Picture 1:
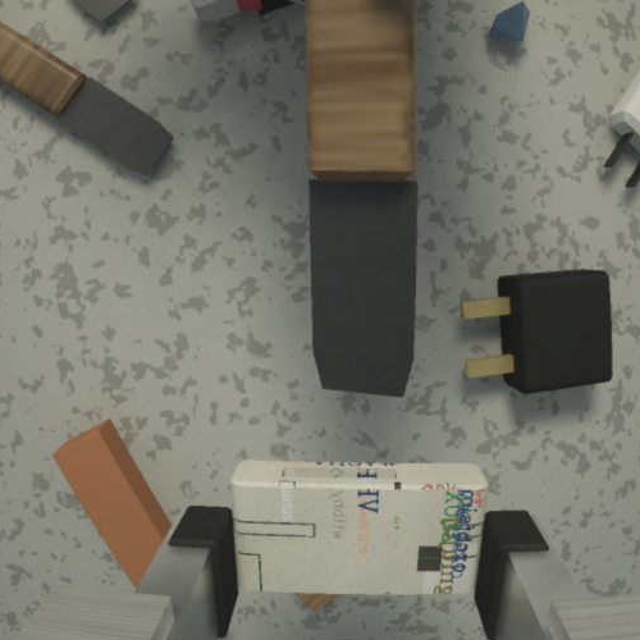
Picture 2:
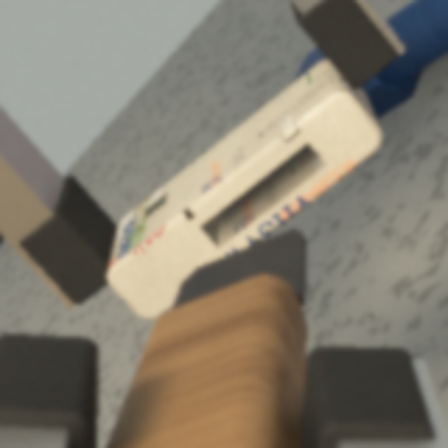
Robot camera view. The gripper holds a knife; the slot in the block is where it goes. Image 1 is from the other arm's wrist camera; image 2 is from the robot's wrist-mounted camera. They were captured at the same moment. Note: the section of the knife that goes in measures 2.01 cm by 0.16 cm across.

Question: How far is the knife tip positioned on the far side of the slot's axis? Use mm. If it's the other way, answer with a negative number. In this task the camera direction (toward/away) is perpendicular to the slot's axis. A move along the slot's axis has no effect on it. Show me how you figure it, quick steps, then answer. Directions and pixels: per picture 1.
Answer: Picture 1: tip at (362, 392), slot at (339, 472)
Picture 2: tip at (246, 249), slot at (262, 196)
Let g be the gap along the axis, d the offset away from picture 1's camera, and s the offset to the right in picture 1
s ≈ 4.4 mm
In picture 1 it looks 16.1 mm out along the axis: 0.92 g + 0.4 d - 0.01 s = 16.1
In picture 2 it looks 8.2 mm out along the axis: 0.31 g + 0.79 d + 0.53 s = 8.2
Solving: g = 17.3 mm, d = 0.7 mm
Final answer: 0.7
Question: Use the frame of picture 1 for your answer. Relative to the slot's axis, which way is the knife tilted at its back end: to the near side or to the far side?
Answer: near side
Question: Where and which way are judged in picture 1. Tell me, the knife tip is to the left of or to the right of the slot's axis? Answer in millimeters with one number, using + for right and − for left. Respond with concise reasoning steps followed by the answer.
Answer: Tip at (362, 392), slot at (339, 472)
Gap along the axis ≈ 17.4 mm
Pushed straight in, it lands at (360, 471)
Its miss has a component of 21.0 px right
Scale that way ≈ 4.77 px/mm
Offset = 21.0 / 4.77 = 4.4 mm
Final answer: 4.4
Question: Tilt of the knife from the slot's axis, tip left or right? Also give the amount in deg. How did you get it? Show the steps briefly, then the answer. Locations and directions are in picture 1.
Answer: Tip at (362, 392)
50 mm back along its center line: (362, 136)
If it were straight, that would be at (367, 139)
The difference has a component of 5.7 px left
At about 5.42 px/mm, that's 5.7 / 5.42 = 1.1 mm
Its back end leans asin(1.1 / 50) = 1° that way, so its tip points right
Final answer: right, 1°
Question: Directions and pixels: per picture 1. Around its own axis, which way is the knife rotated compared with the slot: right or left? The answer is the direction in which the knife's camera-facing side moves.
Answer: left
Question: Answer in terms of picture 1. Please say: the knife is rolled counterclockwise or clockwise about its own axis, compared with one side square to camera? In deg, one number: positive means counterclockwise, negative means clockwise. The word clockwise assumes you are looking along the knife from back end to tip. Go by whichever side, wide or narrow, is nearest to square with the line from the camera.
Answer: -15
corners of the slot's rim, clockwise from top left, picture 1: (284, 466), (395, 468), (397, 478), (281, 476)
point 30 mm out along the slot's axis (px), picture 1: (341, 331)
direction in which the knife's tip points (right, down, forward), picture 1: [0.01, 0.92, 0.39]
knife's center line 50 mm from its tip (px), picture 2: (226, 347)
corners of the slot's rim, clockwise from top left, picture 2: (199, 226), (308, 141), (327, 164), (218, 249)
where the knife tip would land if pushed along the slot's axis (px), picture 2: (244, 214)
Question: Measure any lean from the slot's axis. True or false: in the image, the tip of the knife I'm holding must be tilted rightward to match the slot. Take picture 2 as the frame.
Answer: False
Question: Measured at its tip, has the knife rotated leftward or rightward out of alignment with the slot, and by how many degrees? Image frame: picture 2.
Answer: Rightward, 3°
